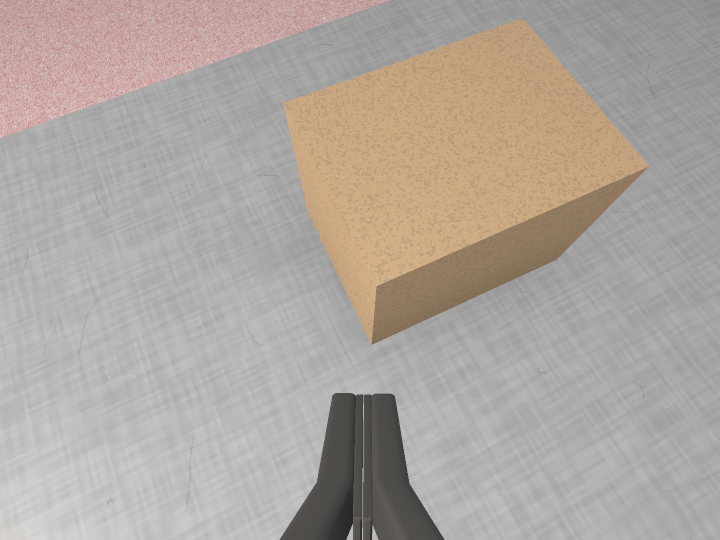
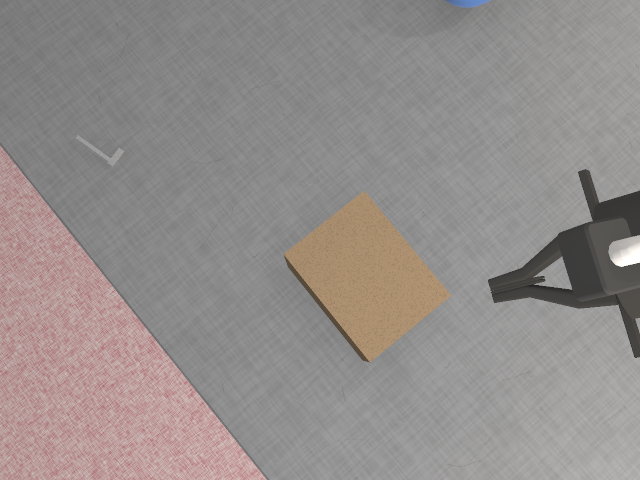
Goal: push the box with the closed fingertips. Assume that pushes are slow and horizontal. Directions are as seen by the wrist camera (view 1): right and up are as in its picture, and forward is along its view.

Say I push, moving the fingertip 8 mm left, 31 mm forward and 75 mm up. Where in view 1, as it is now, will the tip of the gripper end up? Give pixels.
[339, 182]

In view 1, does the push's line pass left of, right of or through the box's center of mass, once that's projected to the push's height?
Left of it

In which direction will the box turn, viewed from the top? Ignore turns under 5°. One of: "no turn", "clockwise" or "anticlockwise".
clockwise
